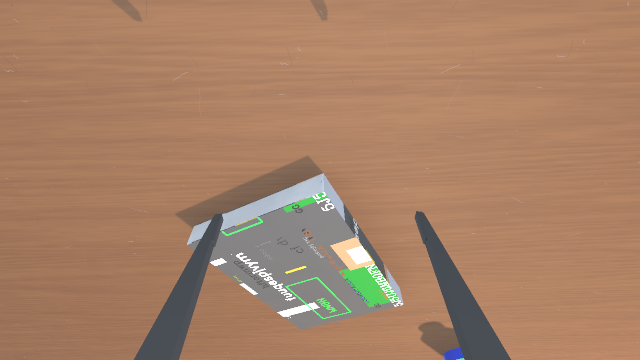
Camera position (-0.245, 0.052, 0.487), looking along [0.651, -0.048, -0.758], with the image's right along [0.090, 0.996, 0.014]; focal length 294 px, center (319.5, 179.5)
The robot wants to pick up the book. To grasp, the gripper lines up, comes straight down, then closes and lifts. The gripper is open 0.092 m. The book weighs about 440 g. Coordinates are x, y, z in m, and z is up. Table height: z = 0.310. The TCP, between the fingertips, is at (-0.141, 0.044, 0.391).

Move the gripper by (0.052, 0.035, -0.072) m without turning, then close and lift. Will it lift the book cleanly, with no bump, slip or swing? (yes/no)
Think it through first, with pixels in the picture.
Open fingertips: (309, 189) and (428, 187)
Their height above the table: 0.010 m
Way in: a finger hits the book at (308, 201).
Answer: no
